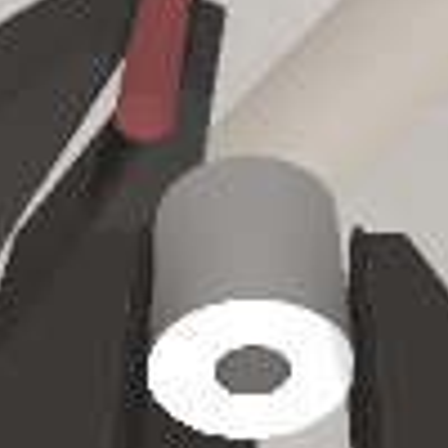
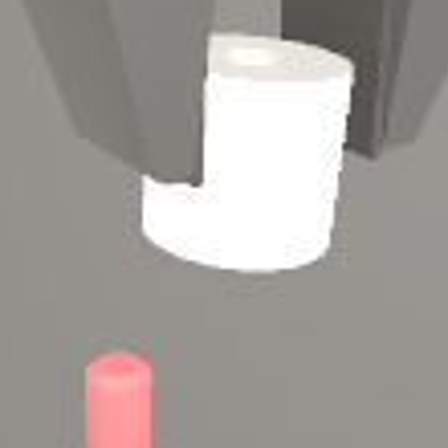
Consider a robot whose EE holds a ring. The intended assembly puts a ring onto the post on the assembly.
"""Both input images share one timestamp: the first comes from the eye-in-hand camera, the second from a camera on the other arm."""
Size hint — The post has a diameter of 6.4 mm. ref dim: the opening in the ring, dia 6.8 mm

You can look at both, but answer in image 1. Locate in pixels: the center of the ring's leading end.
[246, 221]

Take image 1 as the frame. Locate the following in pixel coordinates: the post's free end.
[142, 123]

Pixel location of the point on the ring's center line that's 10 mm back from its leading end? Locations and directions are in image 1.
[249, 304]

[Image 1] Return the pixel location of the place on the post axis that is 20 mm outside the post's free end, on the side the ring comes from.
[118, 267]

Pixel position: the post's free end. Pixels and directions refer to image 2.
[118, 364]

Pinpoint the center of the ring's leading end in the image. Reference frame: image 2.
[234, 232]

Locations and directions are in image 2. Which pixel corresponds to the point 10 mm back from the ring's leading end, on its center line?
[245, 131]

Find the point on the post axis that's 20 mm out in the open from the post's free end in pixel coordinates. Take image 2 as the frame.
[118, 164]

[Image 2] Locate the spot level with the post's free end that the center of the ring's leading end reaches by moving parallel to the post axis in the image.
[230, 345]

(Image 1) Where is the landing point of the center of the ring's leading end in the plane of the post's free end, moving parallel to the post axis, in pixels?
[251, 138]

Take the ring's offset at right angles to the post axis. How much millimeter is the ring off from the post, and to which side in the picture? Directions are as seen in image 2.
10.7 mm to the right

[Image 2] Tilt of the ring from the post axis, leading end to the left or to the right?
left
